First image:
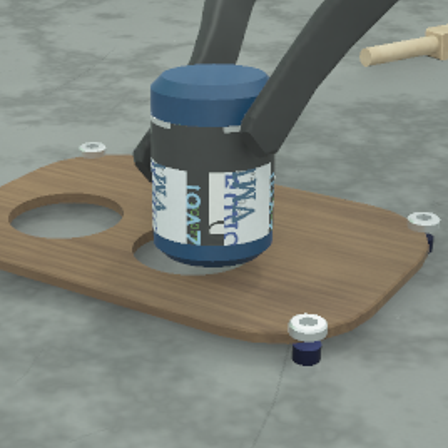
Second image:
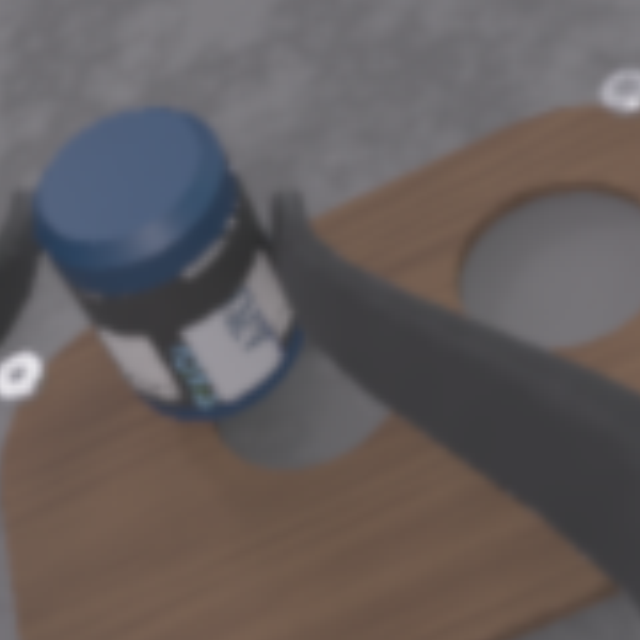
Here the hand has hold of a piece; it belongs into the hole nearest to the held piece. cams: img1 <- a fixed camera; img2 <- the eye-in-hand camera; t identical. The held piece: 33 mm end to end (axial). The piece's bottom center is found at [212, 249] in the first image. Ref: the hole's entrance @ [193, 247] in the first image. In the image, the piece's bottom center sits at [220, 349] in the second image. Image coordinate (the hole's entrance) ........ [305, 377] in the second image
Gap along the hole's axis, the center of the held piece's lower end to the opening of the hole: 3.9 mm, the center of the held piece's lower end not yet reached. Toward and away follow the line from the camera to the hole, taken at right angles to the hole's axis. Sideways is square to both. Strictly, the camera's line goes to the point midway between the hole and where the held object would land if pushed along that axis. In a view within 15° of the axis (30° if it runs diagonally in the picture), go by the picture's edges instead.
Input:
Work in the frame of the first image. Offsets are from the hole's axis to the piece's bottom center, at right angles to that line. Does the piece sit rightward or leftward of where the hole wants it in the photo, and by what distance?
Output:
Rightward, 3.7 mm

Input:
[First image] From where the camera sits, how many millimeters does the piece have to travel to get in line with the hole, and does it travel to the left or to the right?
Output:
3.7 mm, to the left

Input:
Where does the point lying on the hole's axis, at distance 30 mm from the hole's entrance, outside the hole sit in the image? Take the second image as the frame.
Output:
[208, 210]

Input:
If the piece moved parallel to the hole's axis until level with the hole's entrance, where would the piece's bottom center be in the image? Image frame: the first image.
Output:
[212, 268]

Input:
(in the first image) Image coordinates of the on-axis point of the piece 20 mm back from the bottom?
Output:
[213, 146]

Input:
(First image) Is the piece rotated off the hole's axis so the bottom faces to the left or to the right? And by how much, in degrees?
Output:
0°

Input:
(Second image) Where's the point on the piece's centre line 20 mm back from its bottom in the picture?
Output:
[161, 246]

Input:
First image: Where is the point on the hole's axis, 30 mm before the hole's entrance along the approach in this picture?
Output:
[193, 100]

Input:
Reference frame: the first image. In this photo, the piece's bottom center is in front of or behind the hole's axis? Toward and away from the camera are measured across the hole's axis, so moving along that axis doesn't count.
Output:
In front

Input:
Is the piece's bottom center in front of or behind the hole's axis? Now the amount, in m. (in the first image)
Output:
In front, 0.0094 m

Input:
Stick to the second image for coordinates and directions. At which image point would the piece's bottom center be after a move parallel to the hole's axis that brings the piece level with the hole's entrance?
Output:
[233, 368]

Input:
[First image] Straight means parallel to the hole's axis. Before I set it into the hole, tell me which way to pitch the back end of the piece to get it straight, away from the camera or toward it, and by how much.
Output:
Toward the camera by 4°

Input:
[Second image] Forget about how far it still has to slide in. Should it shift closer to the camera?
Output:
Yes

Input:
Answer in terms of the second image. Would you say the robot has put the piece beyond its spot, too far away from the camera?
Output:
Yes
